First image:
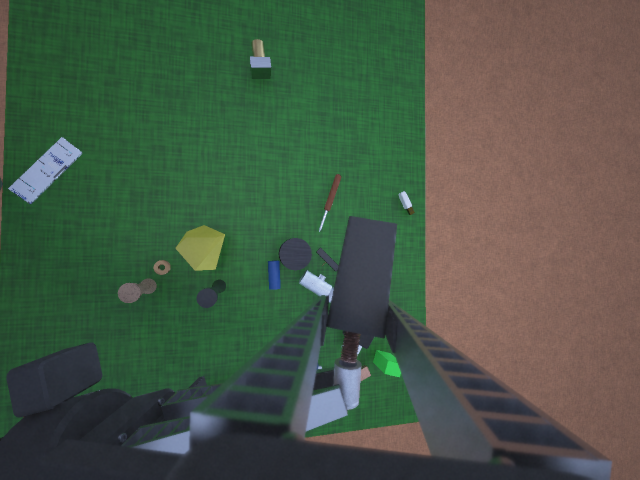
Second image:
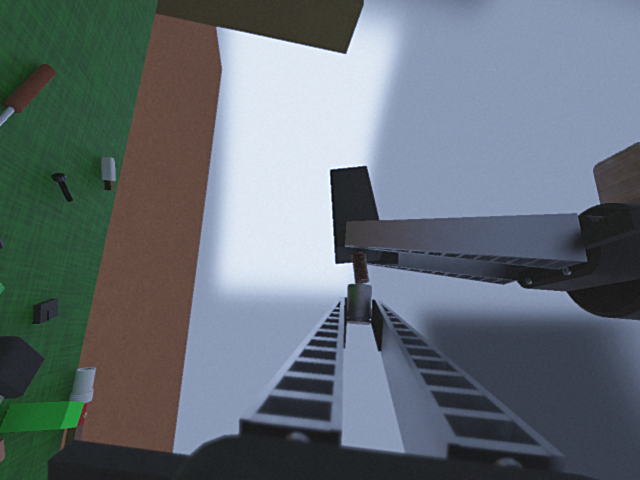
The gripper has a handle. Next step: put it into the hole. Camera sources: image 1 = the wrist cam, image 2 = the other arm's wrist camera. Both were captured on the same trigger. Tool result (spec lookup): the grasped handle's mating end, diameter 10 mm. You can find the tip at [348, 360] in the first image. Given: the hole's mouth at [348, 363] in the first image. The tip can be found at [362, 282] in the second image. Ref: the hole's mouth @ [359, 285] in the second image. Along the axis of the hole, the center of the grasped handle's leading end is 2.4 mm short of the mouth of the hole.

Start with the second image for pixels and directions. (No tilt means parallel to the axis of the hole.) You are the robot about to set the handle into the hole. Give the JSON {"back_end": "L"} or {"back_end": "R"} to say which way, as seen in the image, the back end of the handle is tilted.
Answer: {"back_end": "L"}
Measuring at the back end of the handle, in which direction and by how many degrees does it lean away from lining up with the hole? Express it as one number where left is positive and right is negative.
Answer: +9°
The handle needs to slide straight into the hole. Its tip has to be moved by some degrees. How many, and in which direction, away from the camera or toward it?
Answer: 6 degrees, away from the camera.
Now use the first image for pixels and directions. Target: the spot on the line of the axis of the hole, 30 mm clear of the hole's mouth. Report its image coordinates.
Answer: [351, 313]
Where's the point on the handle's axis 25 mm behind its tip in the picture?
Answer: [355, 317]
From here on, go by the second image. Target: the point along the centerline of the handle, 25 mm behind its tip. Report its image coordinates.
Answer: [357, 246]
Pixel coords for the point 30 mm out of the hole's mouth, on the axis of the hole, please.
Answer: [361, 241]
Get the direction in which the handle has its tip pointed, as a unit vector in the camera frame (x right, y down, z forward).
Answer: [0.07, 0.91, -0.42]
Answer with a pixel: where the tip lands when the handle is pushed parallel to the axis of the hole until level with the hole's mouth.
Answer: [361, 285]
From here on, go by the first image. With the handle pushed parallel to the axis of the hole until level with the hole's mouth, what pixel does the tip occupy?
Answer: [347, 364]
